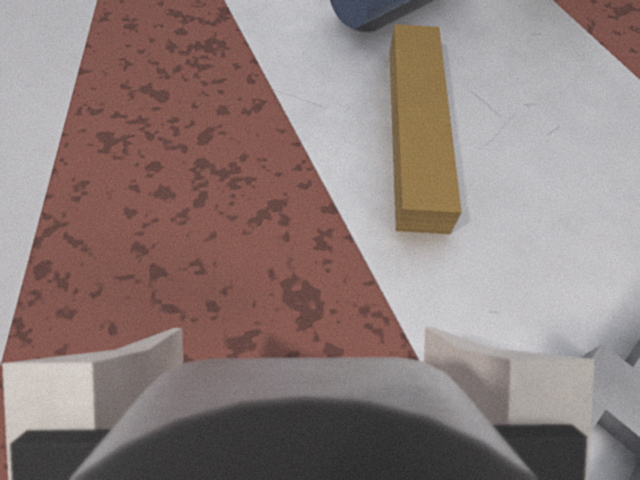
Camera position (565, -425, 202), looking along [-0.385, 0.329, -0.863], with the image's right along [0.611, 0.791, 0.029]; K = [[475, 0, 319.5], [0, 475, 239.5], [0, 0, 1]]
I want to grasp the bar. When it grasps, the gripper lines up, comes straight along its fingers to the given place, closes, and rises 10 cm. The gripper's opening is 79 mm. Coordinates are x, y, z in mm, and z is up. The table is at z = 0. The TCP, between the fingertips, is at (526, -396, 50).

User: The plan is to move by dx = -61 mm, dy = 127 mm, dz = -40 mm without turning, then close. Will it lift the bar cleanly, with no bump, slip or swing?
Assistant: Yes

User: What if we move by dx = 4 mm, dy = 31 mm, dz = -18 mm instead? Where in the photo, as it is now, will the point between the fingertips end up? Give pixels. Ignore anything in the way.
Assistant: (375, 320)

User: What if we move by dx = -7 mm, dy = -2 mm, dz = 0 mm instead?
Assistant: (284, 332)

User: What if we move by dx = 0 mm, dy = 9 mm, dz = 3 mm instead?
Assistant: (327, 326)
